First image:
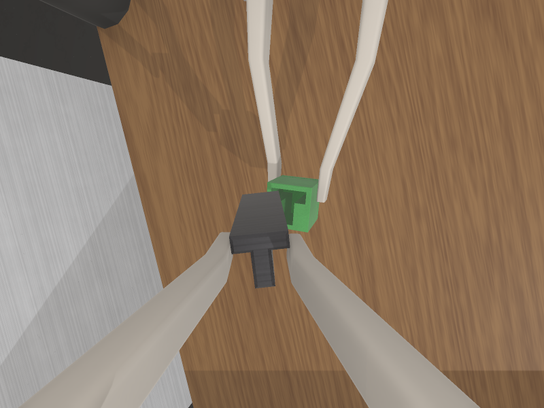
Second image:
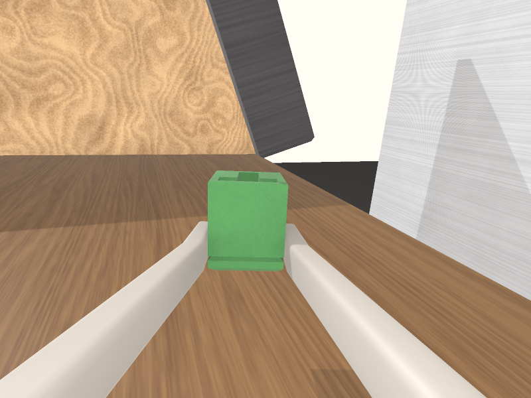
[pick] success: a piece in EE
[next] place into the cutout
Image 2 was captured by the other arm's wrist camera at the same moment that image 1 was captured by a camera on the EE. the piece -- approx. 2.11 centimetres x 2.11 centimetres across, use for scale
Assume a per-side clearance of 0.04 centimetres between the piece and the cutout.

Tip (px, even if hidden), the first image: (262, 209)
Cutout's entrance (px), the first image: (287, 207)
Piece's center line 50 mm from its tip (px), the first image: (262, 237)
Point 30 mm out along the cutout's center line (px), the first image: (271, 220)
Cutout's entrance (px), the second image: (248, 176)
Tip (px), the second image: (280, 148)
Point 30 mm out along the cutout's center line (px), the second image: (251, 96)
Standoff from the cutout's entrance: 11 mm
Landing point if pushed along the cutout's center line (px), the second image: (279, 177)
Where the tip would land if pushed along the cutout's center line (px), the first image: (268, 205)

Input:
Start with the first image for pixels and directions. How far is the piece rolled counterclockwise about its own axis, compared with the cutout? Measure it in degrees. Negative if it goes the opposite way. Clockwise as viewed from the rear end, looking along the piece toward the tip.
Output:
10

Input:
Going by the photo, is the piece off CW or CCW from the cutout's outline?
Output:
It's off 10° CCW.

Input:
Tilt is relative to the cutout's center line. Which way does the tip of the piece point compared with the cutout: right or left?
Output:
Left

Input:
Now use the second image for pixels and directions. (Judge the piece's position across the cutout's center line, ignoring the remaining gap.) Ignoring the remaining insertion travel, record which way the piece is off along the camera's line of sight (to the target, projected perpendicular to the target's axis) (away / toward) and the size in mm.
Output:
Away, 1 mm

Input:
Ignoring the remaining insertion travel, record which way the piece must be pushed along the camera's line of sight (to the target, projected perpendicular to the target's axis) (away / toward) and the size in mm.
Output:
Toward, 1 mm
